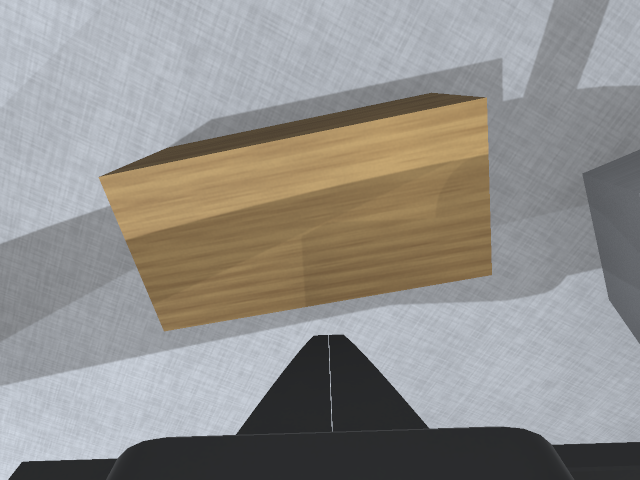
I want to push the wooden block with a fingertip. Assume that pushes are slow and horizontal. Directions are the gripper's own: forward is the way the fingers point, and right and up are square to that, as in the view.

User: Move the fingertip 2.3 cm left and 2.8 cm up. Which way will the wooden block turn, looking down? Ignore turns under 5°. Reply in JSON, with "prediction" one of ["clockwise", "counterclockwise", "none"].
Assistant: {"prediction": "clockwise"}
